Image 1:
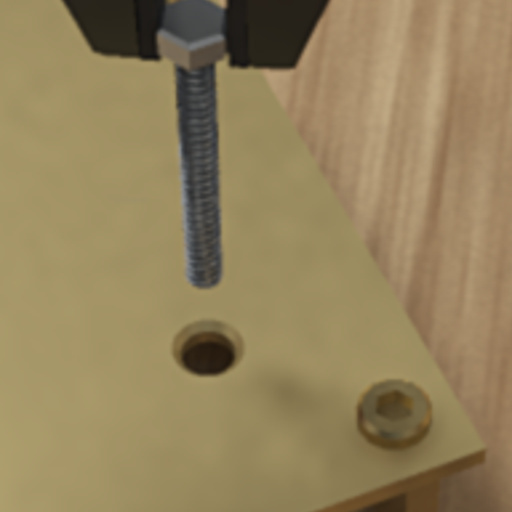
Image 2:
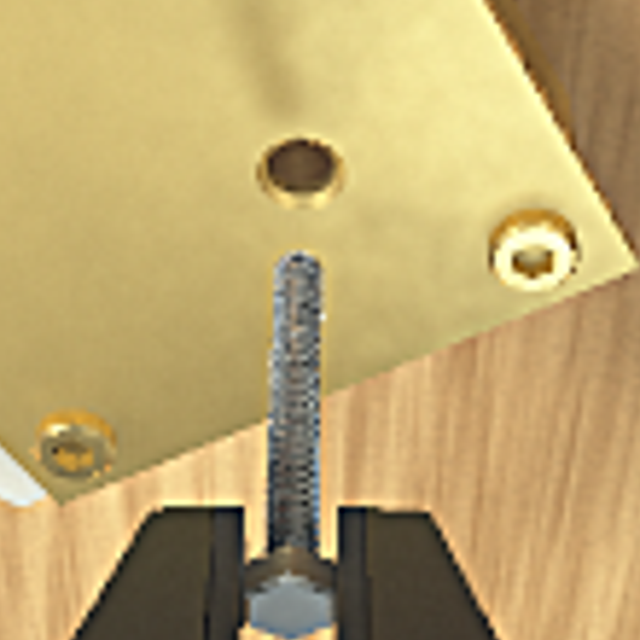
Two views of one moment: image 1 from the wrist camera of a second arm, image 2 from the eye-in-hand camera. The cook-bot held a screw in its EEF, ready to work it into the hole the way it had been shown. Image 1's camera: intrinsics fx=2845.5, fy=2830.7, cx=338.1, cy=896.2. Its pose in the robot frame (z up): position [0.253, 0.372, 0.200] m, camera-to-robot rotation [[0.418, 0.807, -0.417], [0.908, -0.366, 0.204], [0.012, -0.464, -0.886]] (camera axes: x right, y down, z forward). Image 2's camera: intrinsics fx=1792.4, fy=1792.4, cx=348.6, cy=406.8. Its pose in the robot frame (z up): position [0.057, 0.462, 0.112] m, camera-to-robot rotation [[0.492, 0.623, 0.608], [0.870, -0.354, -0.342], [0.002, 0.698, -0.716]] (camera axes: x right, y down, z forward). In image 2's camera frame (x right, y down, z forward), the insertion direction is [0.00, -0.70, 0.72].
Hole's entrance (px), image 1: (208,348)
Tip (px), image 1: (204,276)
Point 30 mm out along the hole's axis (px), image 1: (196,82)
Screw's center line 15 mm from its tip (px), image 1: (198,141)
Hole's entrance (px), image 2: (301,174)
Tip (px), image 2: (298,268)
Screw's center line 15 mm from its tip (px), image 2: (294,441)
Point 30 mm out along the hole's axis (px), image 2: (291,516)
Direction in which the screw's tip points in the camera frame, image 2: [0.00, -0.70, 0.72]
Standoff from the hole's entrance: 9.2 mm
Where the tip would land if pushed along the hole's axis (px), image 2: (301,177)
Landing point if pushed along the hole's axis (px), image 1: (207,350)

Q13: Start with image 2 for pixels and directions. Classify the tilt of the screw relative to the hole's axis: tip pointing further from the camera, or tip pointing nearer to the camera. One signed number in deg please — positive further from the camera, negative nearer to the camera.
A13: 0

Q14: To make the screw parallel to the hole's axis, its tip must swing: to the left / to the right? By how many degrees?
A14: 0°
